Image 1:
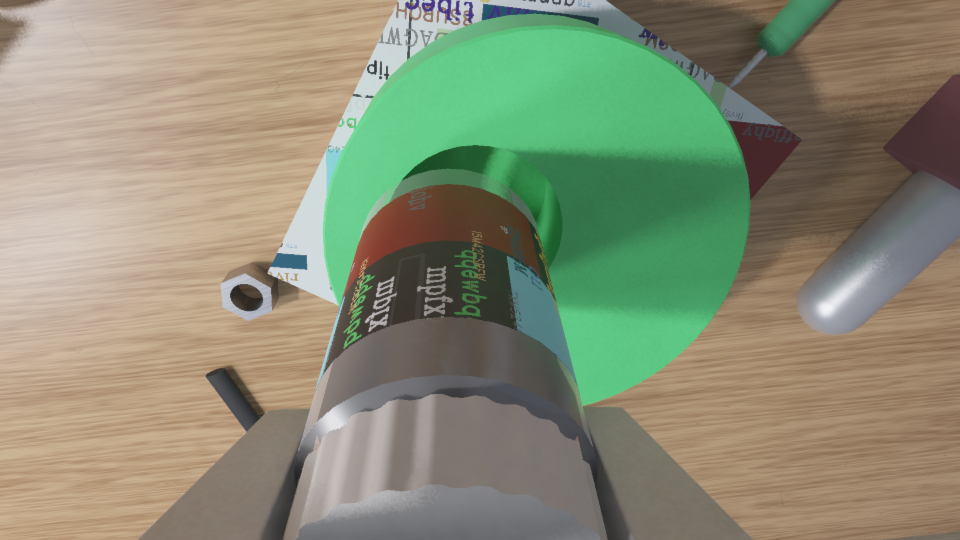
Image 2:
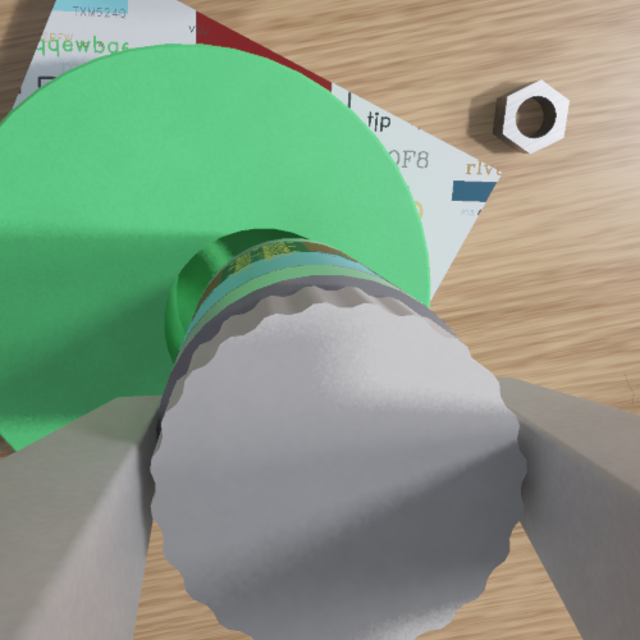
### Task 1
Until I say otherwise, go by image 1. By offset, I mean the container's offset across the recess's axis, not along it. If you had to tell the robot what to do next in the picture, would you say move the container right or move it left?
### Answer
I'd say move it right.

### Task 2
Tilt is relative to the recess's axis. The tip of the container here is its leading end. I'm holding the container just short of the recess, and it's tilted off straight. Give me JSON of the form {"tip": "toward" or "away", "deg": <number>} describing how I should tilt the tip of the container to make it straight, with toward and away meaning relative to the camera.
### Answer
{"tip": "away", "deg": 4}

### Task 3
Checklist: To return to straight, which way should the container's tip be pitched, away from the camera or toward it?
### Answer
The tip should be pitched 4° away from the camera.
